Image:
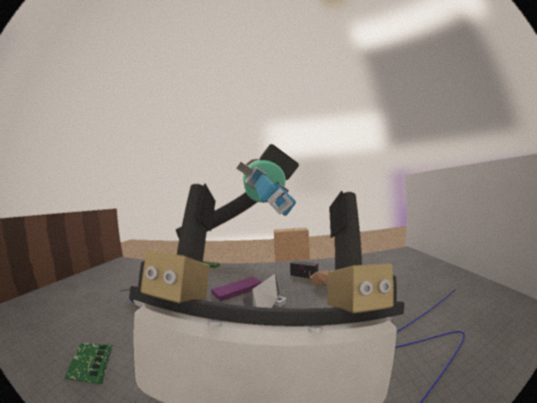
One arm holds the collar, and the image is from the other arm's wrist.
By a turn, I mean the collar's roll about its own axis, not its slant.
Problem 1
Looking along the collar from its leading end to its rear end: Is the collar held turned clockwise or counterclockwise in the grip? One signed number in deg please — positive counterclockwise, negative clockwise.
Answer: -13
